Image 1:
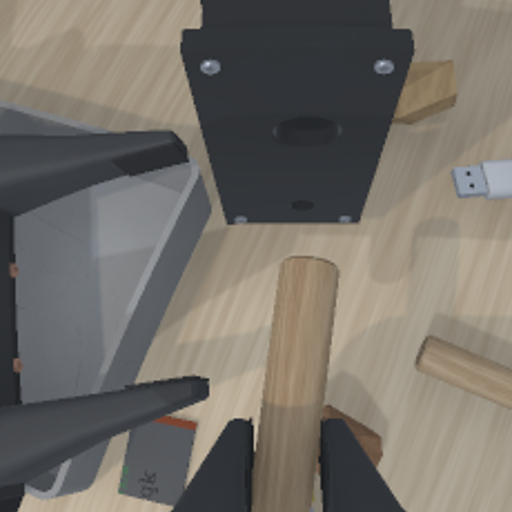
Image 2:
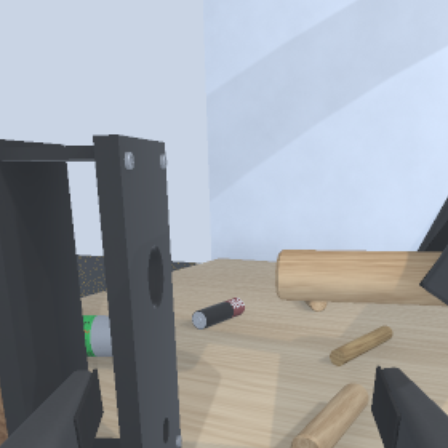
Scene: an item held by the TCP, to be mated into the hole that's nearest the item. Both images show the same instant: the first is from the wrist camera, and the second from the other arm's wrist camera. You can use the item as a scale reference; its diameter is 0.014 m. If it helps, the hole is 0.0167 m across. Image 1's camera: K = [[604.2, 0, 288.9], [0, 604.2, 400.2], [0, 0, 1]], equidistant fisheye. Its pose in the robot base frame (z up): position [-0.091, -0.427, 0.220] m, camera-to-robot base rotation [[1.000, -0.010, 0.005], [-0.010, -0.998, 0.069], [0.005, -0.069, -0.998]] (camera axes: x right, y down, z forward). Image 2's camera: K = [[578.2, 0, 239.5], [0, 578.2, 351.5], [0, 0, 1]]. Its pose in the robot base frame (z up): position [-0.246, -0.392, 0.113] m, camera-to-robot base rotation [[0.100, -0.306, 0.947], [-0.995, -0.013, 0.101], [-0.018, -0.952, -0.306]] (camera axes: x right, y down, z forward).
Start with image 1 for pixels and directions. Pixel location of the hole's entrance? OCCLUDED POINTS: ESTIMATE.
[307, 134]
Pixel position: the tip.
[310, 263]
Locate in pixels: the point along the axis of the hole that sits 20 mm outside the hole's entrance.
[309, 206]
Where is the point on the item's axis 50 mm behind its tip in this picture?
[283, 479]
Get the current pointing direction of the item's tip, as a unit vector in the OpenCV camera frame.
[0.13, -0.99, 0.07]
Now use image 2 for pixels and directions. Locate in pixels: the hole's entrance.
[156, 277]
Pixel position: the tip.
[279, 274]
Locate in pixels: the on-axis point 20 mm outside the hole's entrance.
[225, 277]
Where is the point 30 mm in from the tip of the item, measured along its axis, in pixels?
[390, 277]
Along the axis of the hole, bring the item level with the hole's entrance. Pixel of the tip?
[156, 274]
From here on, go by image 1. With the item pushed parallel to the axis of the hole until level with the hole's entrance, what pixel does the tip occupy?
[307, 133]
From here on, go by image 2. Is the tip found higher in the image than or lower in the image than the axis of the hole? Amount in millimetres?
Higher, 0.6 mm
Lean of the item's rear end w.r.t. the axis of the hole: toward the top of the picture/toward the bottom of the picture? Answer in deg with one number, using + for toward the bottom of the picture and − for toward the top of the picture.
1.5
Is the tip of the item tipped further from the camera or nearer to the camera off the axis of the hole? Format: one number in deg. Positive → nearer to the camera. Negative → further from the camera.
-7.6
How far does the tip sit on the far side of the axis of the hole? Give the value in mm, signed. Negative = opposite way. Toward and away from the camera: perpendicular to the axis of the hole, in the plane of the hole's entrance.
-0.1
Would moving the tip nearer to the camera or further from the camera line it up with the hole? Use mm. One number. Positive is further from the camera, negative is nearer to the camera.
0.1
